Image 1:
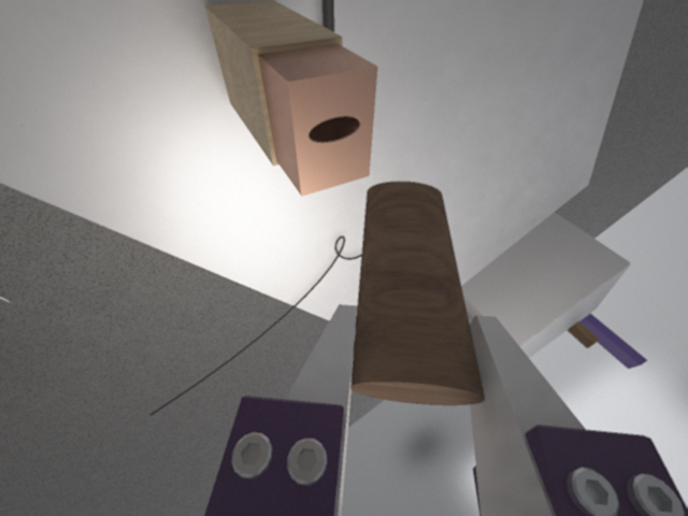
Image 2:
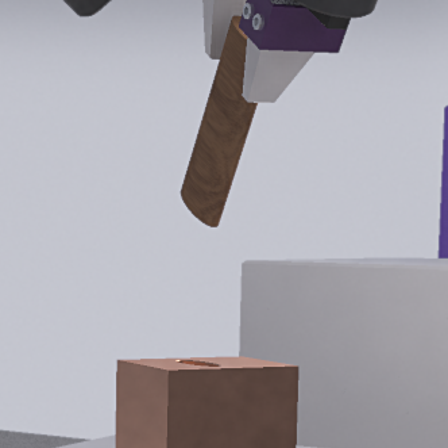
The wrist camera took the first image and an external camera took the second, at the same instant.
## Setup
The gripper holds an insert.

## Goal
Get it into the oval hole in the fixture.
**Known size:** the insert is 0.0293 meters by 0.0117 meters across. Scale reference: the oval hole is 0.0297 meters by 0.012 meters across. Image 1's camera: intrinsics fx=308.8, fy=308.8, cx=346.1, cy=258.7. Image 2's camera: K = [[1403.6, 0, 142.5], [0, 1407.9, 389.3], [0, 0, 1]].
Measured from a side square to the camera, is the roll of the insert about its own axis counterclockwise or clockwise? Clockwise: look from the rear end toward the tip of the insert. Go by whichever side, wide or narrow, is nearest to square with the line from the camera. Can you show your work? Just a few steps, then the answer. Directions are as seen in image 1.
Across its tip, its midline runs from [367, 192] to [441, 196]
Square to the camera, that would run from [367, 197] to [442, 190]
So it's rolled about 11° clockwise
Answer: clockwise
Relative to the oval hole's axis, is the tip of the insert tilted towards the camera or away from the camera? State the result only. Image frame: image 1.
away
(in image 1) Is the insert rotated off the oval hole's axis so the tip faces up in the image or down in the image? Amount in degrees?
up, 22°
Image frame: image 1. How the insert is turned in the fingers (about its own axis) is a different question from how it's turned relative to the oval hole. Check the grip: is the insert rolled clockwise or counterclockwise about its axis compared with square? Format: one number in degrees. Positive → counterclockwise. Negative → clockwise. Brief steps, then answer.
Across its tip, its midline runs from [367, 192] to [441, 196]
Square in the fingers, that would run from [367, 192] to [441, 196]
So it's rolled about 0°
Answer: 0
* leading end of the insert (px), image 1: [404, 194]
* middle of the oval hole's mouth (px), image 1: [335, 129]
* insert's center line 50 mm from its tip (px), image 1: [410, 297]
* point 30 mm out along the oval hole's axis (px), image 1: [365, 157]
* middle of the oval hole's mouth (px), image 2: [197, 363]
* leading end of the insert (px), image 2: [199, 207]
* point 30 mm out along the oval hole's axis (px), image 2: [199, 289]
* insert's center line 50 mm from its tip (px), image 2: [233, 96]
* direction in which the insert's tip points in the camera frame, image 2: [-0.24, 0.77, 0.60]
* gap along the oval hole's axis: 63.4 mm
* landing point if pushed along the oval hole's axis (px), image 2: [195, 363]
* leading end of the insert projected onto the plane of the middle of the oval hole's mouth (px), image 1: [331, 126]
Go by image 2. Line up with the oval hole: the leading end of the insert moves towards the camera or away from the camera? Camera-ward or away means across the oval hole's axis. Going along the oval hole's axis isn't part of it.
away
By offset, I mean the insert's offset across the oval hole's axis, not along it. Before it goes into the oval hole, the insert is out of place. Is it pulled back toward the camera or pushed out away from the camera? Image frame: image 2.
Pulled back
